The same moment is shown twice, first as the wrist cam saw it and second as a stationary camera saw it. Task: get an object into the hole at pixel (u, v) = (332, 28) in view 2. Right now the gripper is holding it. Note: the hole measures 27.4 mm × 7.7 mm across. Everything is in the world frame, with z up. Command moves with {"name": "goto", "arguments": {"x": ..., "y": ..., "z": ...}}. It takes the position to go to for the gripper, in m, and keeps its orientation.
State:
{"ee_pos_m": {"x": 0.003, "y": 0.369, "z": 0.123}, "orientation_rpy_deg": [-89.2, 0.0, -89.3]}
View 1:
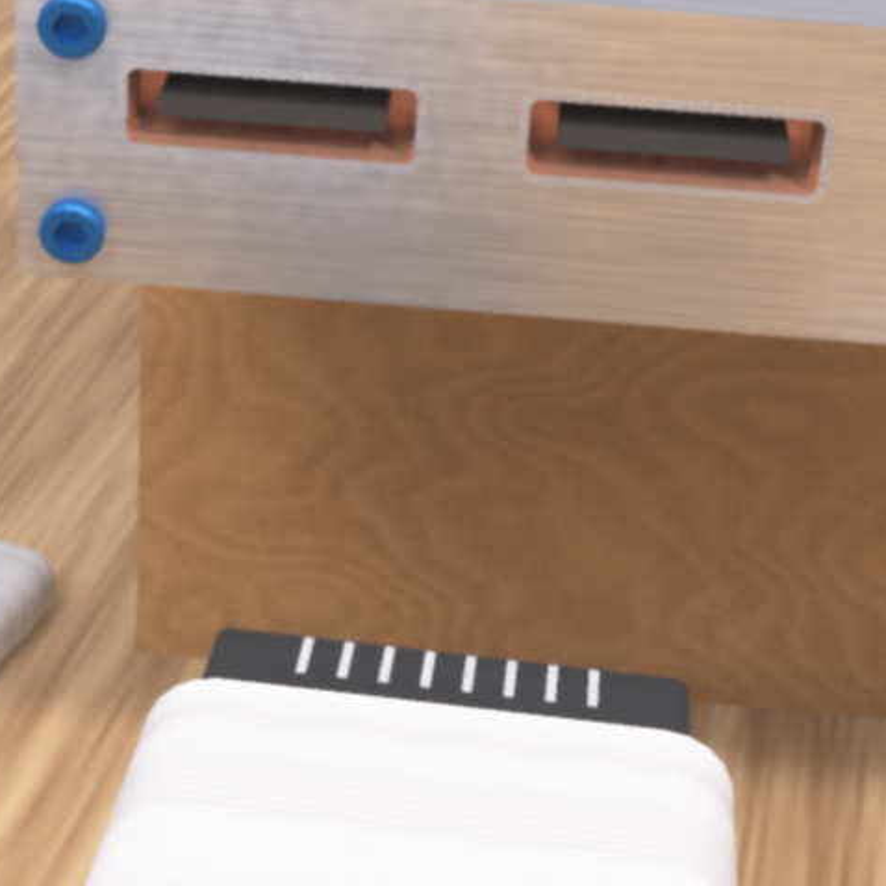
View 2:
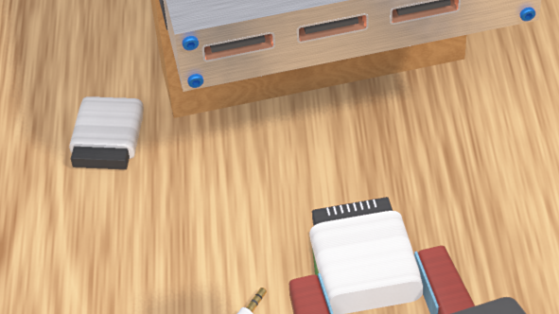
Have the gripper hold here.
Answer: {"name": "goto", "arguments": {"x": 0.003, "y": 0.369, "z": 0.123}}
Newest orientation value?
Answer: [-89.2, 0.0, -89.3]
